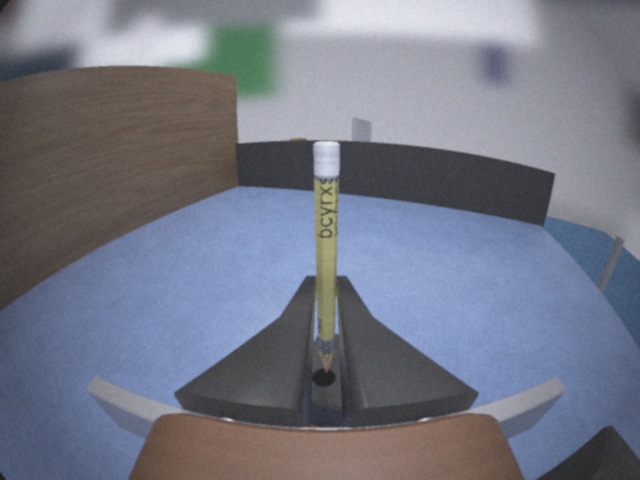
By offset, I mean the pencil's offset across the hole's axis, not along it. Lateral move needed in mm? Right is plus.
-1.7 mm
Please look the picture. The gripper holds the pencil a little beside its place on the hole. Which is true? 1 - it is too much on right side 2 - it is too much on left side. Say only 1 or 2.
1
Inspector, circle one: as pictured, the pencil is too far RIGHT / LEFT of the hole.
Right
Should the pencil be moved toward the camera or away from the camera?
away from the camera
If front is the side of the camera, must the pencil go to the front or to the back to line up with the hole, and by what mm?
To the back, 3.4 mm.
